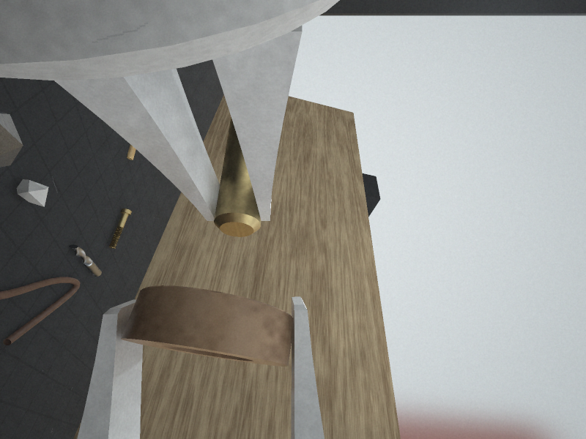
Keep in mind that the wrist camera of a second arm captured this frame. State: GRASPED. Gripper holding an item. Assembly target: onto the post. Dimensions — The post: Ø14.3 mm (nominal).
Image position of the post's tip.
(236, 229)
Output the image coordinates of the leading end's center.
(220, 308)
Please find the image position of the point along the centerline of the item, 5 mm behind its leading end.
(214, 330)
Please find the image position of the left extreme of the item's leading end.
(142, 294)
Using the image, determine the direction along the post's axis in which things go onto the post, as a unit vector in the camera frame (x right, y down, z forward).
[0.00, -0.87, 0.50]
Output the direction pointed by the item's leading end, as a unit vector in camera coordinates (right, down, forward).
[0.13, -0.86, 0.49]
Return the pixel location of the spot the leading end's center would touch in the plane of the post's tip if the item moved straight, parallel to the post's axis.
(232, 215)
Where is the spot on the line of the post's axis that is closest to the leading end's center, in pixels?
(226, 316)
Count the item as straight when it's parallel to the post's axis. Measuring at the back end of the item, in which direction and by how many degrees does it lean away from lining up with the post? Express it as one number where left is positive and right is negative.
+7.5°
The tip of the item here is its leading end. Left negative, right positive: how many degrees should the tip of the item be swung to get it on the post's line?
-7.5°
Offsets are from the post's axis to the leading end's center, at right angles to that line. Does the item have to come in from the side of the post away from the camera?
No
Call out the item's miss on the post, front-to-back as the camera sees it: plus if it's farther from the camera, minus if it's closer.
-9.0 mm
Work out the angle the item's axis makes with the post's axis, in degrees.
7.7
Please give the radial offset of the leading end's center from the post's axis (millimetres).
9.2
